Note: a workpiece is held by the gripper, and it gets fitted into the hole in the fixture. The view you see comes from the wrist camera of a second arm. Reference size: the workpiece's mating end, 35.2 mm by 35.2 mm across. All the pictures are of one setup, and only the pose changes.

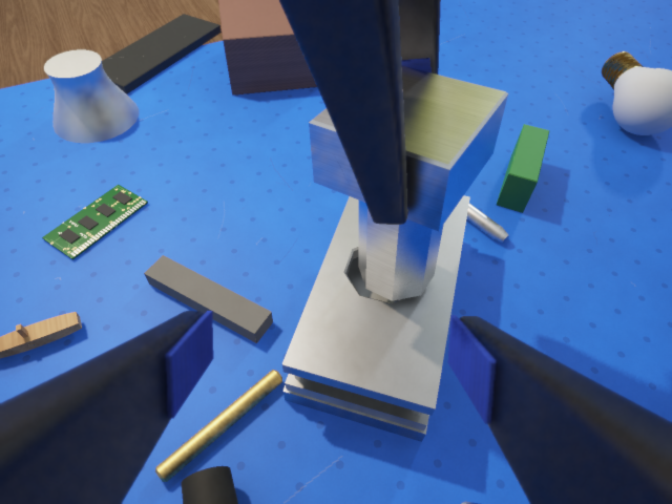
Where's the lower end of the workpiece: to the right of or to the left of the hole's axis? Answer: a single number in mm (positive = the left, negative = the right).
-6.0
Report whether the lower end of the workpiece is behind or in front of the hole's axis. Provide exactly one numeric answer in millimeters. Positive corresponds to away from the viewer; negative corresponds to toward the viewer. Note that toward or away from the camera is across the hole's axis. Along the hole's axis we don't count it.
-1.8
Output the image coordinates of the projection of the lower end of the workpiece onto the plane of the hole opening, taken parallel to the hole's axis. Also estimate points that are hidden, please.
[395, 274]
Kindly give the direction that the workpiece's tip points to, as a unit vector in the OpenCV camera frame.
[0.03, 0.68, 0.73]

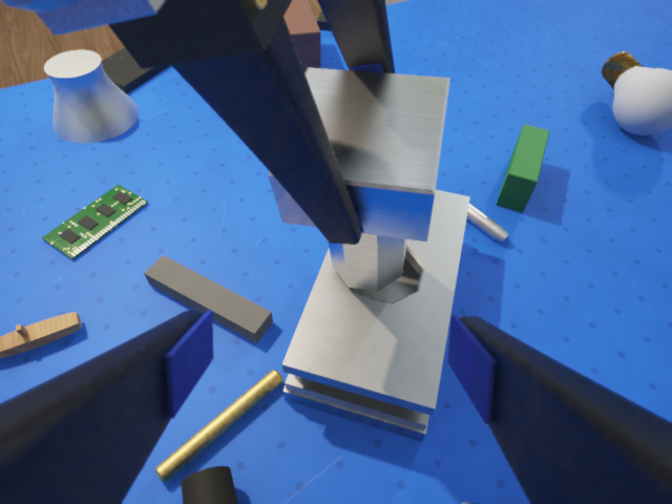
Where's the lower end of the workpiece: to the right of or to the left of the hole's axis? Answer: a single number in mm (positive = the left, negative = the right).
8.4
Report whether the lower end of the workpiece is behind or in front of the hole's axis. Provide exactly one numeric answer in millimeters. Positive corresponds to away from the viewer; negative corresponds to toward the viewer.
1.3
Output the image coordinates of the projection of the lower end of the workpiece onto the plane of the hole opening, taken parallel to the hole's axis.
[368, 265]
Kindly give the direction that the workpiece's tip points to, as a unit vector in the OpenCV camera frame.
[0.08, 0.52, 0.85]

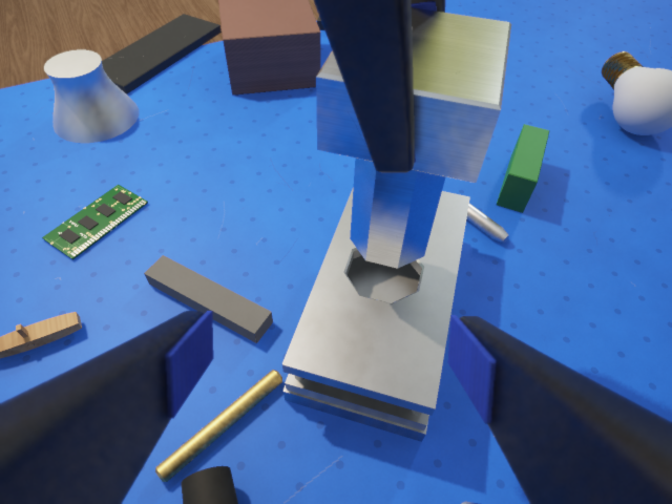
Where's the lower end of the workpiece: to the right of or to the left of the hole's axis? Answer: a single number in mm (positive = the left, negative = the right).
0.0
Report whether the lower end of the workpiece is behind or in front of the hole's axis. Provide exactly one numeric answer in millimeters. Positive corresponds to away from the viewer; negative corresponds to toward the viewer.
0.0
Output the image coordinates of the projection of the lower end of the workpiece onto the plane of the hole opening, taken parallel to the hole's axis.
[384, 269]
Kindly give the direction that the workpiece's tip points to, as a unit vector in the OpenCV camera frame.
[-0.02, 0.63, 0.78]

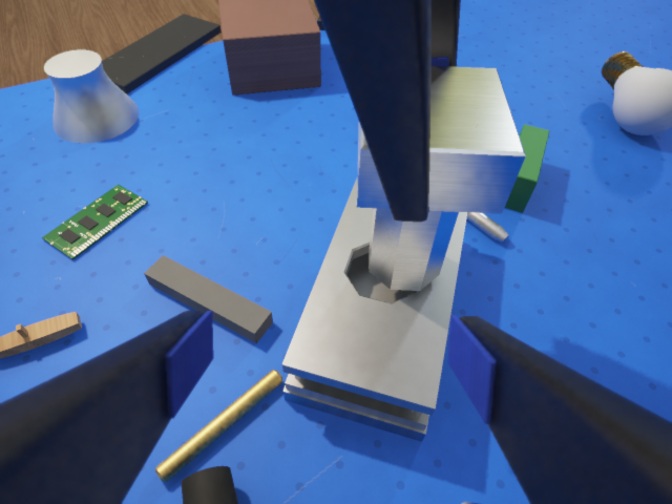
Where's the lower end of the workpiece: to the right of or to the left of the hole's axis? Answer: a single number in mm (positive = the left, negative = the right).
-8.8
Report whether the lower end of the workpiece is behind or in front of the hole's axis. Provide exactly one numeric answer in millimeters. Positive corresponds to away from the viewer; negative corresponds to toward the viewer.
4.4
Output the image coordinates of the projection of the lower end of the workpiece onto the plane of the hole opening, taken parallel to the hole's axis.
[402, 266]
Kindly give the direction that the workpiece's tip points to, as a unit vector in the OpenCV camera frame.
[-0.02, 0.63, 0.77]

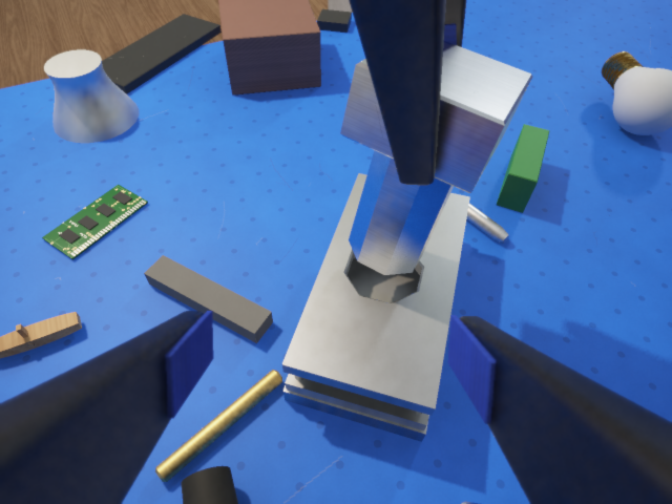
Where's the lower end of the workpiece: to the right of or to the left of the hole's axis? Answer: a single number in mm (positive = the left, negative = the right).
1.4
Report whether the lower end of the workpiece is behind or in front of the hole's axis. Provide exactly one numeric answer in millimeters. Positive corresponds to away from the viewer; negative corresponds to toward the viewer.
4.0
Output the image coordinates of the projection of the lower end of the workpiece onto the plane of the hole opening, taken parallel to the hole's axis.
[382, 263]
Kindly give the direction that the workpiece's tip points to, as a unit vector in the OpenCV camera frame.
[-0.19, 0.70, 0.68]

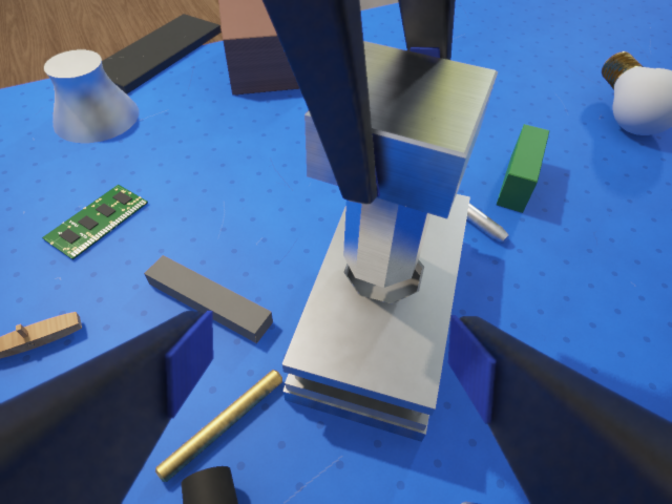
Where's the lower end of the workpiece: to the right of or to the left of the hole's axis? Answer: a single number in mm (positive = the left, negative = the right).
2.5
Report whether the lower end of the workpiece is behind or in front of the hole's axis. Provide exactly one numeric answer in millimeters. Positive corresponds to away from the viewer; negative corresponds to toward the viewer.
0.3
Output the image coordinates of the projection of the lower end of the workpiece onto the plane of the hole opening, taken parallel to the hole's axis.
[379, 268]
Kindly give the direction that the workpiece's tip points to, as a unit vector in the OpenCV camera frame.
[-0.02, 0.63, 0.78]

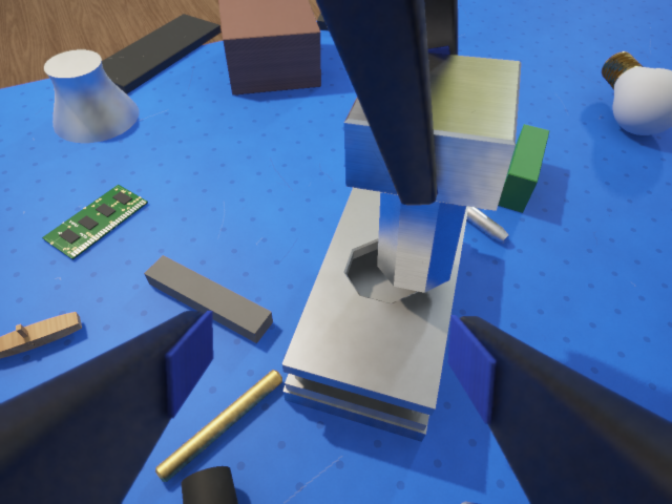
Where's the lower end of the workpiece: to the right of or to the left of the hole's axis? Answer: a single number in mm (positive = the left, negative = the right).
-14.5
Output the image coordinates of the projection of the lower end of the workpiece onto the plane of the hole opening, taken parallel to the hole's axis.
[412, 274]
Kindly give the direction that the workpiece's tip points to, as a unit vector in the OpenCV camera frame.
[0.04, 0.67, 0.74]

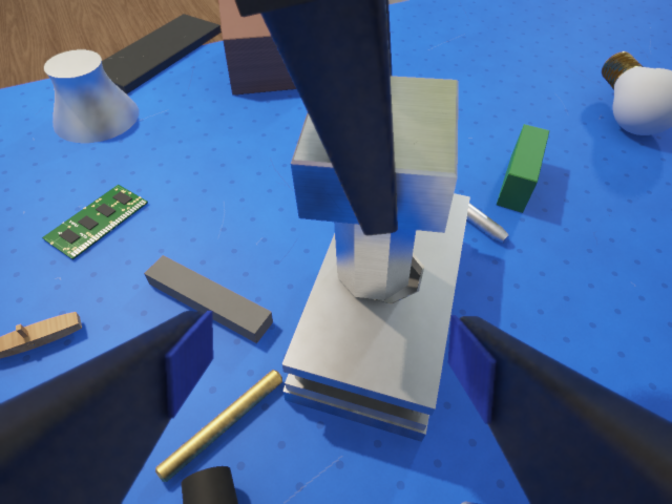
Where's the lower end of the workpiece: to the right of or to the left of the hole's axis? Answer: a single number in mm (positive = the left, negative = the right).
5.1
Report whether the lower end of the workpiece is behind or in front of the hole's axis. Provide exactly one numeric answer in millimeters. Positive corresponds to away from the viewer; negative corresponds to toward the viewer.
-2.7
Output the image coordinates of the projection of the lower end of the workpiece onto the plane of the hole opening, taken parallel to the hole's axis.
[373, 272]
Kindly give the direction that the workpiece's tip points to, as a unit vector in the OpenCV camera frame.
[0.04, 0.61, 0.79]
